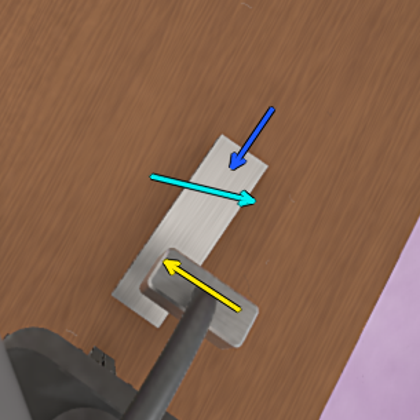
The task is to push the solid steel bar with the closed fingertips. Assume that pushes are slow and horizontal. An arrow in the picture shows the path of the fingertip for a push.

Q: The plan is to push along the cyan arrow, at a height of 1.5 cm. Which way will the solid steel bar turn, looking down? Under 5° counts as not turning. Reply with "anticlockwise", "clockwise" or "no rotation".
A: clockwise
